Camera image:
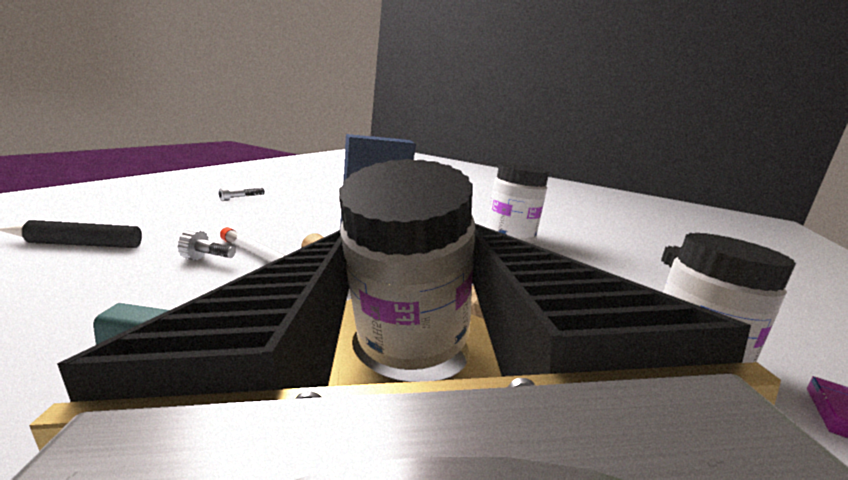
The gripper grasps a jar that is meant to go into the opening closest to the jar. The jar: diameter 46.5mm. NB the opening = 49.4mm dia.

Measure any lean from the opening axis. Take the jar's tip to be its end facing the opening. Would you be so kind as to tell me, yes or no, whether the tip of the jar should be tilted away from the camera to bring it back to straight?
No
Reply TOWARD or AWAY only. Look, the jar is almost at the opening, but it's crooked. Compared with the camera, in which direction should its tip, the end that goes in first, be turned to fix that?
TOWARD
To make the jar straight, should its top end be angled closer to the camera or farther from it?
It should be angled farther from the camera.
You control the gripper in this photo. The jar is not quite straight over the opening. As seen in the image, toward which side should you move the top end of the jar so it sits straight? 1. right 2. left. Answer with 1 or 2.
1
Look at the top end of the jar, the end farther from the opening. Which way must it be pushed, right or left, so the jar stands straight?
Right
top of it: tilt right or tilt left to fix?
right
